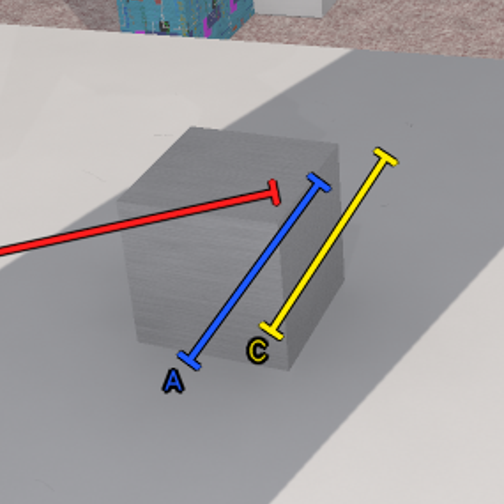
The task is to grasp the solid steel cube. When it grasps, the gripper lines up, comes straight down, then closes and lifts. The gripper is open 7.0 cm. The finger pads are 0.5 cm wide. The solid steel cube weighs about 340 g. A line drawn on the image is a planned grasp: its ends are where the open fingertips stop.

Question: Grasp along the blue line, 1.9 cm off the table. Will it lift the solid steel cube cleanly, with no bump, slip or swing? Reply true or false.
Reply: true
